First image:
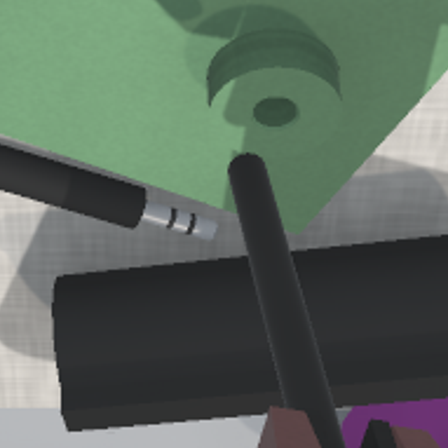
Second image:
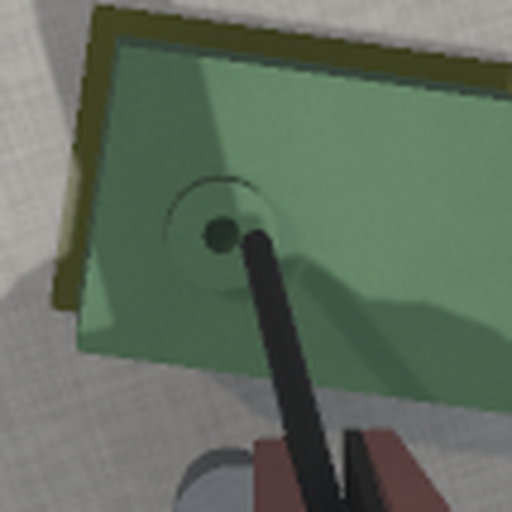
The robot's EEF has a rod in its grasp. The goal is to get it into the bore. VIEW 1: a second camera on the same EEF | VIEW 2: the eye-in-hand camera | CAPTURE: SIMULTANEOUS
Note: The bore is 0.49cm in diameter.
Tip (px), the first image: [246, 170]
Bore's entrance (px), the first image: [275, 113]
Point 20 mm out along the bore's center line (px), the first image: [284, 252]
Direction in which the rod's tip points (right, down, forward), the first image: [-0.02, -0.47, 0.88]
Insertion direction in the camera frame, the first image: [0.04, -0.74, 0.67]
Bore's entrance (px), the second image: [222, 236]
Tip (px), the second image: [256, 244]
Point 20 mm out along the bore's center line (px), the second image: [234, 260]
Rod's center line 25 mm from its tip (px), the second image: [283, 349]
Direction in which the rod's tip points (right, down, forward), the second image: [-0.02, -0.47, 0.88]
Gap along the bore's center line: 0.92 cm
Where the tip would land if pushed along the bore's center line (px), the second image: [249, 233]
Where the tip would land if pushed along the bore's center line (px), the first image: [243, 108]
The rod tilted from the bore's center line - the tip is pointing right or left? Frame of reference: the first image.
Left
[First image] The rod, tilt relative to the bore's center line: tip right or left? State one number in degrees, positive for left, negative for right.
6
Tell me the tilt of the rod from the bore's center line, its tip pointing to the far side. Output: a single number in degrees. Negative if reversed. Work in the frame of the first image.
20
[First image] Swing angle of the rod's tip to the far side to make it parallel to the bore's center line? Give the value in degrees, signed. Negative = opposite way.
-20
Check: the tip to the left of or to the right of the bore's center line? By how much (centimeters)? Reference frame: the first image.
0.35 cm left
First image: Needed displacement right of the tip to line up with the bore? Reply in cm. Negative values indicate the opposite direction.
0.35
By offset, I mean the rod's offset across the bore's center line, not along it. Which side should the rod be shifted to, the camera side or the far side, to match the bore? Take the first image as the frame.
The far side, 1.1 mm.
